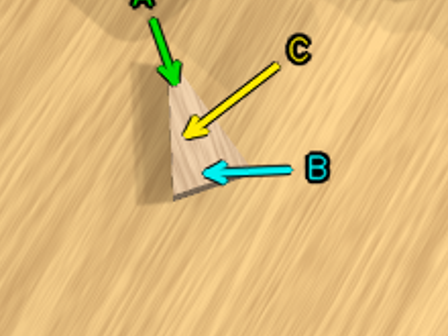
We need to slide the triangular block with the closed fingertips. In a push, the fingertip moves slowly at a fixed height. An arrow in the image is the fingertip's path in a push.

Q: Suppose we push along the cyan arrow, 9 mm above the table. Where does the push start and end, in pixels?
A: From (288, 169) to (207, 173)

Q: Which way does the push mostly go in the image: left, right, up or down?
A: left

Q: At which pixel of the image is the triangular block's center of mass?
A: (196, 143)

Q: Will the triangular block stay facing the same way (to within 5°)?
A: No.
